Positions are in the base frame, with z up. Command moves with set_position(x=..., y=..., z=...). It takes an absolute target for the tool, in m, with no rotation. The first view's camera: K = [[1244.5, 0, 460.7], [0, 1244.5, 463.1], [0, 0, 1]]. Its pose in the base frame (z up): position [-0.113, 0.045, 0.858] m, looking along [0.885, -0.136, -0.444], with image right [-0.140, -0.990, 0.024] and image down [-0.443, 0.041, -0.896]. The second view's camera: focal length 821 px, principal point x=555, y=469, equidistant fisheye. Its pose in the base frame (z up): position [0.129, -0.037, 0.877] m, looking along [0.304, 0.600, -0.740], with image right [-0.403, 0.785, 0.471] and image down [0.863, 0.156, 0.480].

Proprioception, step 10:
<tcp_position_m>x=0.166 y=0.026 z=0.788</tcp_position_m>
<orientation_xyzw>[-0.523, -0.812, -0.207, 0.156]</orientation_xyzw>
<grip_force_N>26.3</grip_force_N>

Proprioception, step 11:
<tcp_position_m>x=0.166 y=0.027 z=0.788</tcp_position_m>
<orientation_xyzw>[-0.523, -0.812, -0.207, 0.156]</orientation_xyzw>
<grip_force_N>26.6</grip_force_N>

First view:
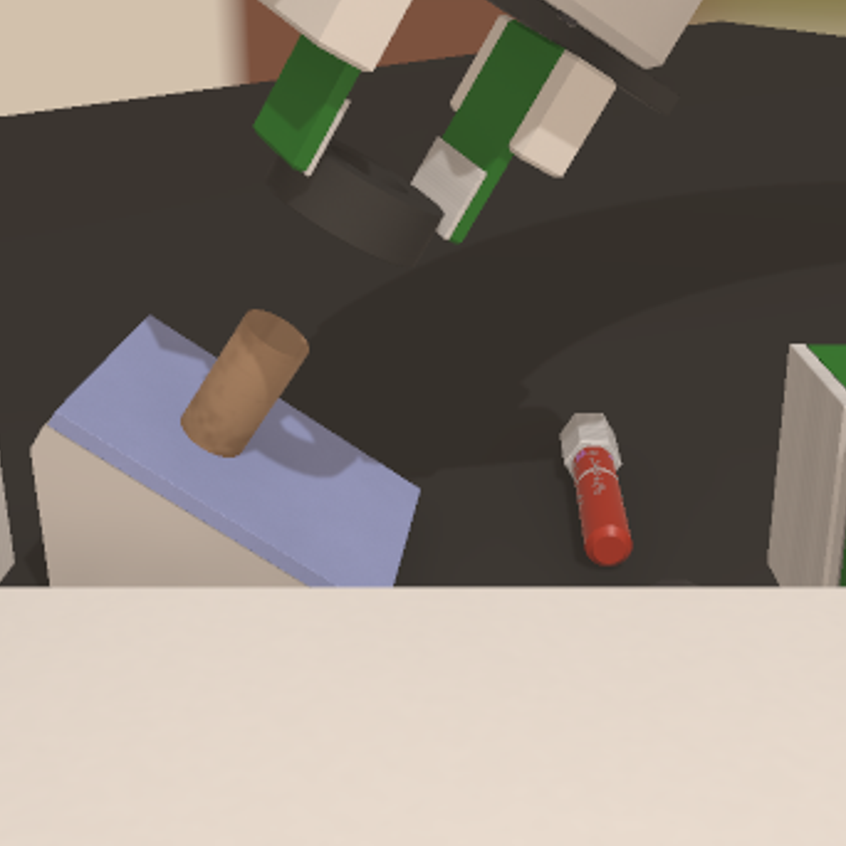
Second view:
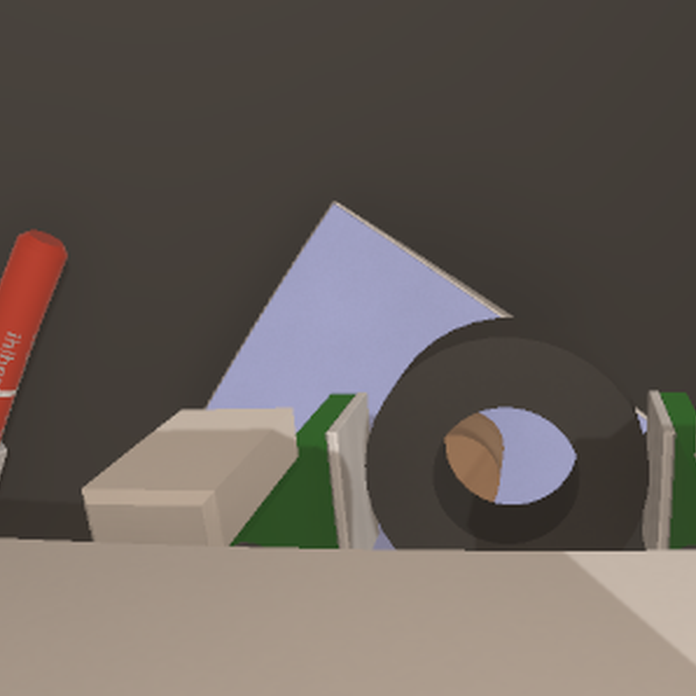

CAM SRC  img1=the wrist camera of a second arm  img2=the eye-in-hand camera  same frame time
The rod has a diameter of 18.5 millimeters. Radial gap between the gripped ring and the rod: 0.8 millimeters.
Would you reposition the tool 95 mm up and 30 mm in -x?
set_position(x=0.136, y=0.027, z=0.883)

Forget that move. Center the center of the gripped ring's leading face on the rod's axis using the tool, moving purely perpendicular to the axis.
set_position(x=0.184, y=0.021, z=0.787)
